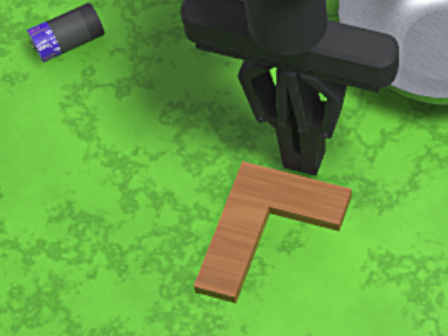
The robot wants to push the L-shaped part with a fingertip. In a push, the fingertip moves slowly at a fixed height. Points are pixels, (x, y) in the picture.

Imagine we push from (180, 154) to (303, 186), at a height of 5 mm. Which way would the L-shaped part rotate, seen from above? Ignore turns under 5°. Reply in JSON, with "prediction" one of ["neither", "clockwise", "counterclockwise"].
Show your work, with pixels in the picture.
In the picture, it goes mostly right.
The center of mass is at (263, 221).
The push's line passes above the center of mass.
Pushing right, above the center of mass, turns it clockwise.
Answer: {"prediction": "clockwise"}
